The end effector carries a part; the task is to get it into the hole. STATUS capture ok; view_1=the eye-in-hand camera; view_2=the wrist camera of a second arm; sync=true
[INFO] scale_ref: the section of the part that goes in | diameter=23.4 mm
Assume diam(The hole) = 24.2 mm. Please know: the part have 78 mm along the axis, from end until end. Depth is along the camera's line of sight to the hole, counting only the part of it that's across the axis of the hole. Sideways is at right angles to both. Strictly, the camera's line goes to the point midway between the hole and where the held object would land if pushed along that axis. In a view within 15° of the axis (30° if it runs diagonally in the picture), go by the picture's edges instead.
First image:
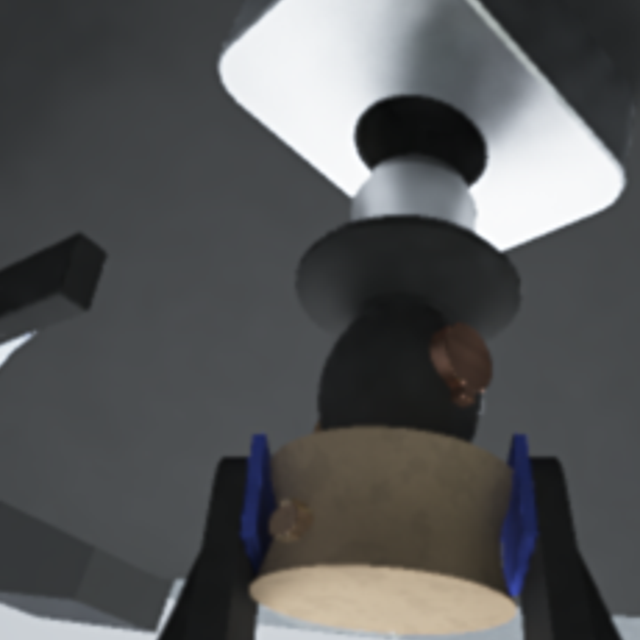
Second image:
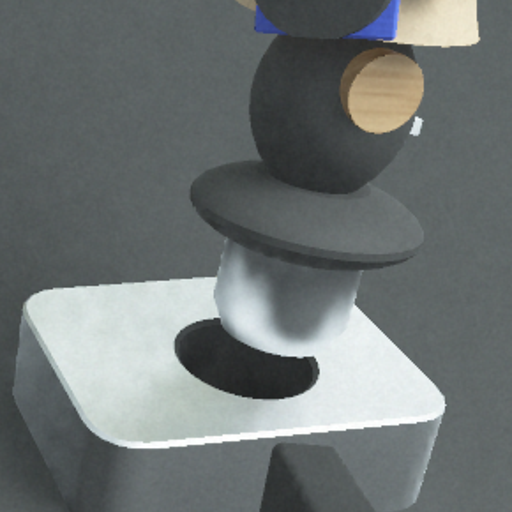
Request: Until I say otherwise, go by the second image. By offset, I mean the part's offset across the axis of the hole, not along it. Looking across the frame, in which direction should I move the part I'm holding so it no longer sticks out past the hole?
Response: To the left.
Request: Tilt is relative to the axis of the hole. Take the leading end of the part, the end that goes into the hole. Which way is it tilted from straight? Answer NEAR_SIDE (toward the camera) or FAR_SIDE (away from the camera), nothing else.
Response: NEAR_SIDE
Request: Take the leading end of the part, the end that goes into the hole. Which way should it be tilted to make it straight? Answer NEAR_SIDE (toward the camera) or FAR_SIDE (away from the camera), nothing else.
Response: FAR_SIDE
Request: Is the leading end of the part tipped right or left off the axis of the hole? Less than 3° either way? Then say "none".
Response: none
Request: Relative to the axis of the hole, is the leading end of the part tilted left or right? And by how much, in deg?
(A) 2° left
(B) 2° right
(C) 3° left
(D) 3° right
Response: A
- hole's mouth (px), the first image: [419, 150]
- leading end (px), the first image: [416, 190]
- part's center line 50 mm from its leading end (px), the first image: [396, 430]
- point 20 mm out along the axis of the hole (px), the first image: [396, 233]
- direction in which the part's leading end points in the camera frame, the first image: [0.08, -0.89, 0.44]
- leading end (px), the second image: [273, 332]
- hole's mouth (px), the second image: [245, 356]
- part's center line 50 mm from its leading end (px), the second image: [340, 67]
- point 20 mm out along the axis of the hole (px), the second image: [265, 263]
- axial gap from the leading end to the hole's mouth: 6.4 mm
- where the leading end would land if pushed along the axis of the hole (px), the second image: [266, 361]
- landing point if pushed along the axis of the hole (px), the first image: [423, 165]
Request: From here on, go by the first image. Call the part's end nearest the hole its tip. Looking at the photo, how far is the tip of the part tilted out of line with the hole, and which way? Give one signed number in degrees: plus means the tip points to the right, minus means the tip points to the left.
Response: -8°
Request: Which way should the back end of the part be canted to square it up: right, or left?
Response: It should be canted left.
